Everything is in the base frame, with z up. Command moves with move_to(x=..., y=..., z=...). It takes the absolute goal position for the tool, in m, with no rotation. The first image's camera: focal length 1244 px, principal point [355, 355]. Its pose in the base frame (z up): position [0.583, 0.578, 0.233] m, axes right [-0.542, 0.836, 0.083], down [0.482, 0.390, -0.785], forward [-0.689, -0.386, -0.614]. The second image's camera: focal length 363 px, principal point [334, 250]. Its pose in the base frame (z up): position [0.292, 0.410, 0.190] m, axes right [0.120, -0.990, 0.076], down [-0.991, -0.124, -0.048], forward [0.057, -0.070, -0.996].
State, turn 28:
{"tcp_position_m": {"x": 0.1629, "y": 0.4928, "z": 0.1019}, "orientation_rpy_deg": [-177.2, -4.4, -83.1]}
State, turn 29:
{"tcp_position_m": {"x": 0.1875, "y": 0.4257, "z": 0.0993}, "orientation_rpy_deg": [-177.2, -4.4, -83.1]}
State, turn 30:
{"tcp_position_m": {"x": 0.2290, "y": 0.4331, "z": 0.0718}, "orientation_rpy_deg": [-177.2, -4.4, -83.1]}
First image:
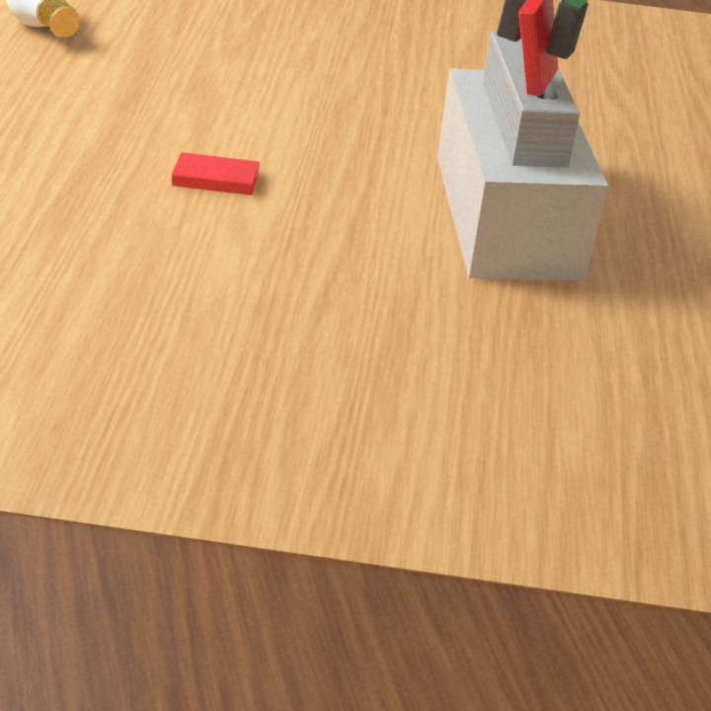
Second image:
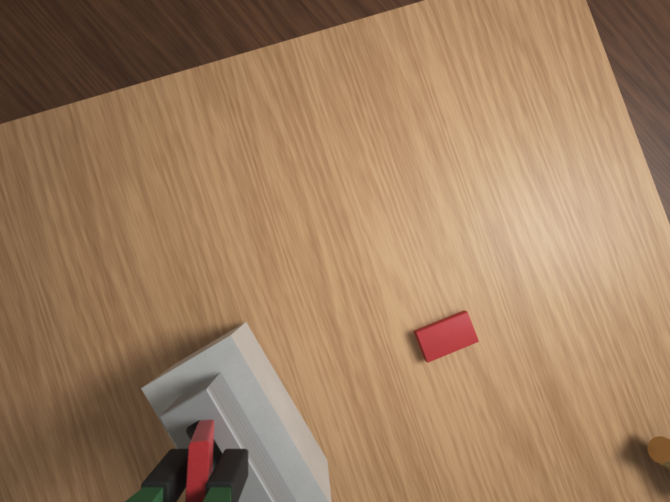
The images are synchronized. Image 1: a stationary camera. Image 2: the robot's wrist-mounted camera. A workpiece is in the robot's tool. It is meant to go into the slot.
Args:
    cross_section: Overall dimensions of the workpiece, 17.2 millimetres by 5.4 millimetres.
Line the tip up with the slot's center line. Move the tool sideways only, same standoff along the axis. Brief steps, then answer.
Now at {"x": 0.2290, "y": 0.4331, "z": 0.0718}
Move by {"x": -0.0010, "y": -0.0001, "z": 0.0000}
x: 0.2290 - 0.0010 = 0.2280
y: 0.4331 - 0.0001 = 0.4330
z: 0.0718 + 0.0000 = 0.0718
Answer: move_to(x=0.2280, y=0.4330, z=0.0718)
